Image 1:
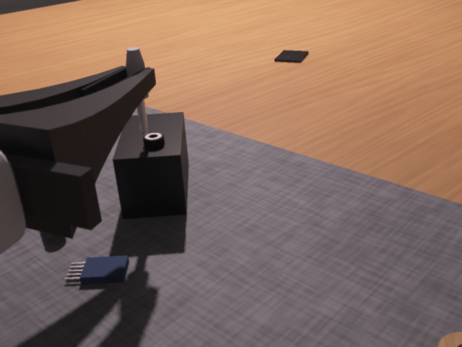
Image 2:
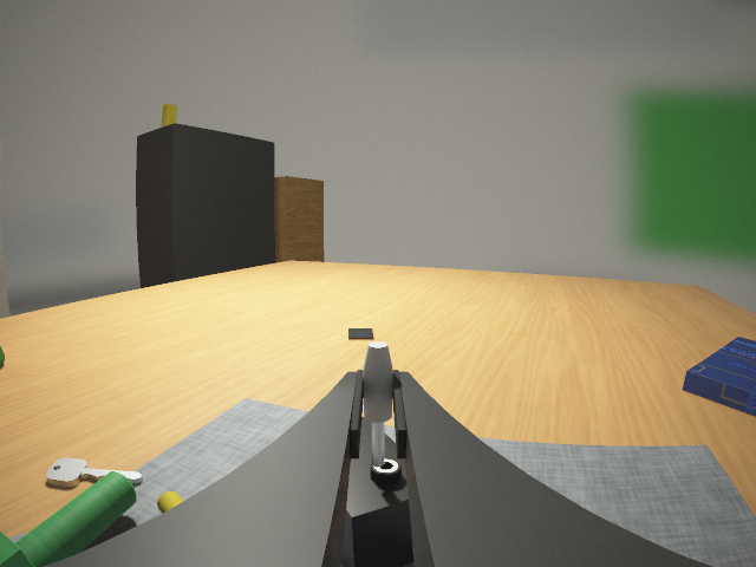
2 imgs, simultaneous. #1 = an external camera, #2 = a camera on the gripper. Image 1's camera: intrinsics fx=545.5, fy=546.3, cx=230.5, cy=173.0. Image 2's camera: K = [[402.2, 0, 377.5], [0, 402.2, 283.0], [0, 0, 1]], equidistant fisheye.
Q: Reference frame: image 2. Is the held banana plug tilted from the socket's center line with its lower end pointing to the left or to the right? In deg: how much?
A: 0.0°
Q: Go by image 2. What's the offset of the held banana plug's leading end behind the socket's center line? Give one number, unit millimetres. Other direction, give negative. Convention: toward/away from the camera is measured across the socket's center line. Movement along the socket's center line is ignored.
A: -3
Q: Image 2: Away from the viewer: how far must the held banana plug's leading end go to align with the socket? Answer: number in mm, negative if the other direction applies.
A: +3
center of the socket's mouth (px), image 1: (153, 136)
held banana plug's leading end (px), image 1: (144, 133)
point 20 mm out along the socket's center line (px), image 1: (148, 96)
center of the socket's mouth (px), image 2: (386, 465)
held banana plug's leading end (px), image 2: (378, 464)
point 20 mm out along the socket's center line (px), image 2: (386, 412)
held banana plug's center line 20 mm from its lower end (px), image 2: (378, 409)
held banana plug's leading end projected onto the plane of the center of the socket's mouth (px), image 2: (378, 471)
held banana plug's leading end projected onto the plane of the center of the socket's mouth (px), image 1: (145, 138)
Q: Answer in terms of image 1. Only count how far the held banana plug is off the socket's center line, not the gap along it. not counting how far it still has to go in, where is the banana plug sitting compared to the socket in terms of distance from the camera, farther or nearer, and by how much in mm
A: nearer, 1 mm
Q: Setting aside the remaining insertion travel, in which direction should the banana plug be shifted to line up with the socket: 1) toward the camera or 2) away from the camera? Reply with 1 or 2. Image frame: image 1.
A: 2
